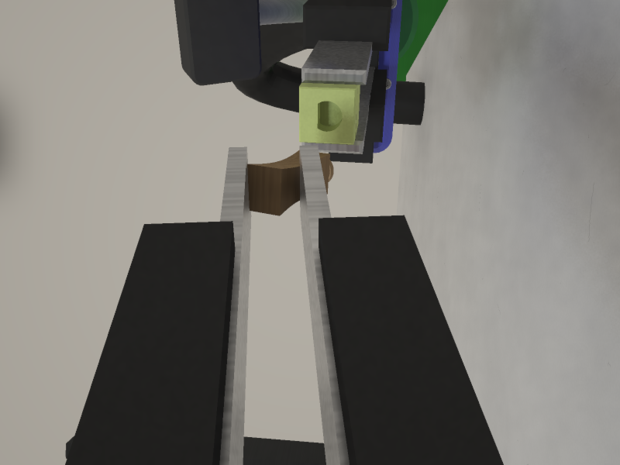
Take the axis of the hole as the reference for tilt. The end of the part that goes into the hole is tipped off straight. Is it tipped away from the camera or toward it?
away
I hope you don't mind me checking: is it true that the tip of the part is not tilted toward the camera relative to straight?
Yes
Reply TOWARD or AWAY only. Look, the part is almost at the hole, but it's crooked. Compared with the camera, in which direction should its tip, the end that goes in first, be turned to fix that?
TOWARD
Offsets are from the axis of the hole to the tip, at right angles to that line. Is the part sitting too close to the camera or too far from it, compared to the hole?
Too far
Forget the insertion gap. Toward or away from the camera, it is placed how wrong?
Too far away from the camera
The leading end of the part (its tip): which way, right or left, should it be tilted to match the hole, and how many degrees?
Left, 20°
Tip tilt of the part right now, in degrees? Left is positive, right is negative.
-20°
